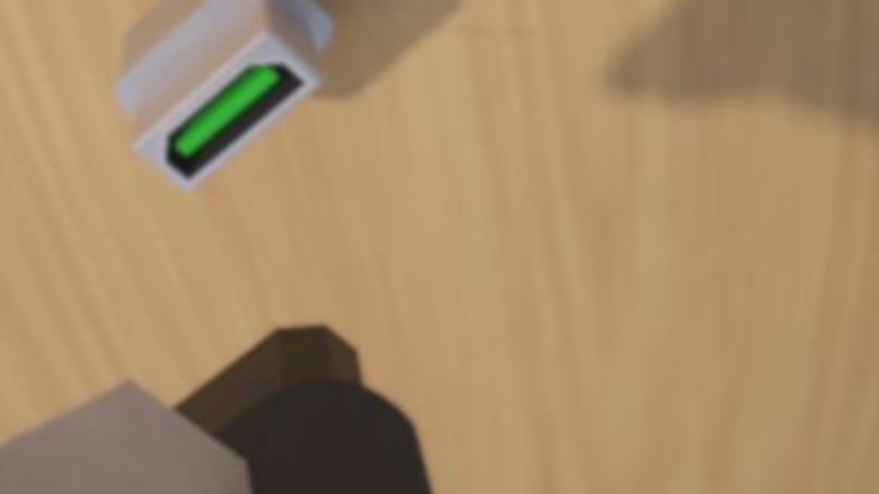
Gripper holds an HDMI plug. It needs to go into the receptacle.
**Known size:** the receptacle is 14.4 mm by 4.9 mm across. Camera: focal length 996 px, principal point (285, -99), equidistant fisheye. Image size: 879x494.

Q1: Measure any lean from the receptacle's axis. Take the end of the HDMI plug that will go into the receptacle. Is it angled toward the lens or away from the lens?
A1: Away from the lens

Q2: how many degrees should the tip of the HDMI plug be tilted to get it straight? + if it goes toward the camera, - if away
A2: +8.9°

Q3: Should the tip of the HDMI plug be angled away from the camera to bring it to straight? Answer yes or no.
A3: no
